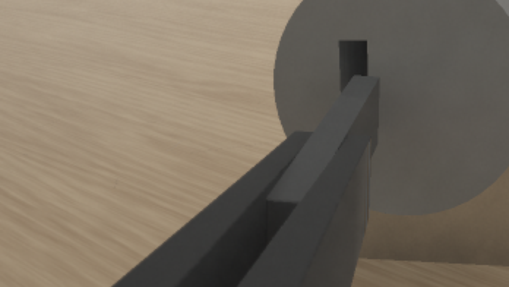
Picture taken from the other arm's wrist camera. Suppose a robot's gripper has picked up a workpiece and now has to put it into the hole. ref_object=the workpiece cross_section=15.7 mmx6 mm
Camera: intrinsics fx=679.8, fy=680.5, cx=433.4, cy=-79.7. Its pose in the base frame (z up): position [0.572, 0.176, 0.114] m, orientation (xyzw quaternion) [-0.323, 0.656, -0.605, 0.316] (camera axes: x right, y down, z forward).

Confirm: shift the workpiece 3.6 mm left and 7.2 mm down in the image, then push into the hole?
Not yet. That move goes the wrong way. Tilt the workpiece's back end 2.1° left, pivoting on its tip. Roll it 3.1° counterclockwise, as seen from its back end. Shift the workpiece 3.6 mm left and 7.2 mm up in the image. Then guide it straight in.

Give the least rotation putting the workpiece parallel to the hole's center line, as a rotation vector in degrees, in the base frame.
[0, 0, -2]

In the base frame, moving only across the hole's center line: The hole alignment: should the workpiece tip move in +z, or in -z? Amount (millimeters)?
+z, 7.2 mm

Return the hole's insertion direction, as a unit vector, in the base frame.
[0.72, -0.69, 0.00]

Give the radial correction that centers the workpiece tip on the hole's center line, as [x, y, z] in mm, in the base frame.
[2.3, 2.4, 7.2]

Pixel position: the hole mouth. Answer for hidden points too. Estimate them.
(353, 74)

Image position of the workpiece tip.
(366, 109)

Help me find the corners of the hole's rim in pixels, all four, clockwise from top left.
(338, 40), (367, 40), (369, 109), (341, 108)

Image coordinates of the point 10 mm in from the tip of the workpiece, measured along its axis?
(357, 125)

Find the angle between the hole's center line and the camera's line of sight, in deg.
22.0°

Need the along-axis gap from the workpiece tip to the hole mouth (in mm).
2.7 mm

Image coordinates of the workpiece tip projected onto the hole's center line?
(351, 78)

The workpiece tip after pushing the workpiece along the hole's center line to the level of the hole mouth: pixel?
(368, 105)
